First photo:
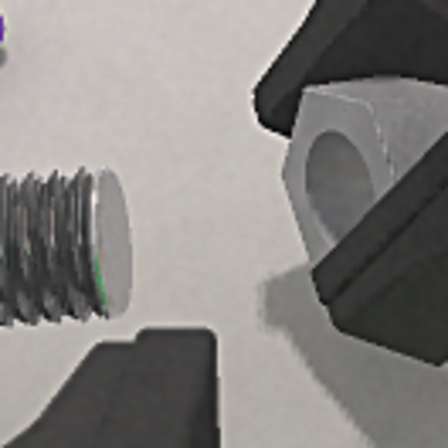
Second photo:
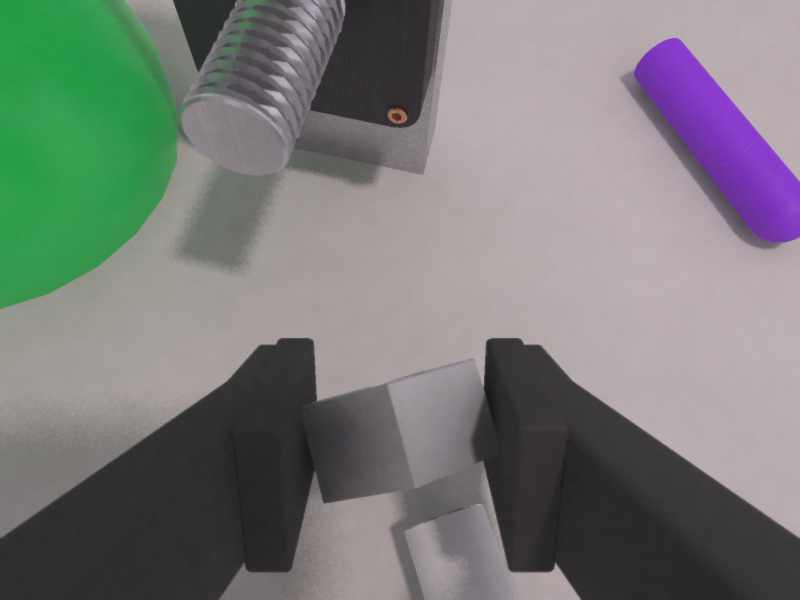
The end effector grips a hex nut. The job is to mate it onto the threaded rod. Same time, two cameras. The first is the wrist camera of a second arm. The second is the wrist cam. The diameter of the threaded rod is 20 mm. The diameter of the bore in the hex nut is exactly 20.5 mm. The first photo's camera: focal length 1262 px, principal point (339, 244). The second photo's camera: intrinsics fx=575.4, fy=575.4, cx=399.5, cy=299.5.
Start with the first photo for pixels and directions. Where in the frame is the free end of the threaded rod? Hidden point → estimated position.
(117, 242)

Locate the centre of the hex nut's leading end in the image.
(339, 193)

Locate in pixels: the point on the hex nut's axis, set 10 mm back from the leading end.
(389, 183)

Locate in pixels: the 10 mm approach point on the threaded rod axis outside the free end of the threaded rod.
(195, 235)

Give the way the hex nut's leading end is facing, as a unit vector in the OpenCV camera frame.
[-0.83, 0.20, -0.52]

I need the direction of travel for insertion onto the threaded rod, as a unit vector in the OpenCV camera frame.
[-1.00, 0.08, 0.03]

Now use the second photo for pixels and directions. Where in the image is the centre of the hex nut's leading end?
(388, 381)

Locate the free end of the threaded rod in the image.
(233, 141)

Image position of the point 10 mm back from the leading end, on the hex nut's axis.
(401, 432)

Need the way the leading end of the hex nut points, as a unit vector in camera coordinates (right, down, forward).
[-0.27, -0.96, 0.12]

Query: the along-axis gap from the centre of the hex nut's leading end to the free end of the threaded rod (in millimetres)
27

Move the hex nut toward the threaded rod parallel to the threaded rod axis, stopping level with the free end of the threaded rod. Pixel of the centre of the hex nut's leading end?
(417, 261)

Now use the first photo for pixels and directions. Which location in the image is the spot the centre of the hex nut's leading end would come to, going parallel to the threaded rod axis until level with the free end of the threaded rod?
(170, 207)

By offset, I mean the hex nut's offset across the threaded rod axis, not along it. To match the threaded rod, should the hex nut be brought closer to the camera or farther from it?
Closer

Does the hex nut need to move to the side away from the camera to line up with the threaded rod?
No

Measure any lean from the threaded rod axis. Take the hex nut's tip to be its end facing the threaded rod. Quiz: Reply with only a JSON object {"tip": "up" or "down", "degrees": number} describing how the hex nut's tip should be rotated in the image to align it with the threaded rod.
{"tip": "up", "degrees": 6}

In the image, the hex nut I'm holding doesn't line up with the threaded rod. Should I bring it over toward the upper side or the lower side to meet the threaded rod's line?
lower

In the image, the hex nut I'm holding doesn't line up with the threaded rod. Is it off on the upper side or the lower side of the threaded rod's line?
upper

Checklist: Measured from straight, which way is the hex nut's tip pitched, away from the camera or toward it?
The tip is pitched 33° toward the camera.

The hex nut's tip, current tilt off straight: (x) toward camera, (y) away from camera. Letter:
x

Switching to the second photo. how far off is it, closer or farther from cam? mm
farther, 18 mm

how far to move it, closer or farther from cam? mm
closer, 18 mm

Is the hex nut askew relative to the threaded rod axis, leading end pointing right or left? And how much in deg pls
32 degrees left

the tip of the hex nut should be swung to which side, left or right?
right
